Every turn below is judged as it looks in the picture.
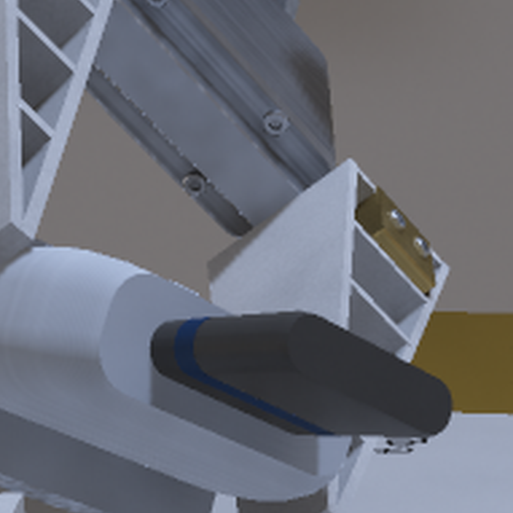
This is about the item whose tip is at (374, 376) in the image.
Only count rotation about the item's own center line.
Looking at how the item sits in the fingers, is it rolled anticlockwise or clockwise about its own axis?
anticlockwise

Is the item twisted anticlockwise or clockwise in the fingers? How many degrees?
17.7° anticlockwise
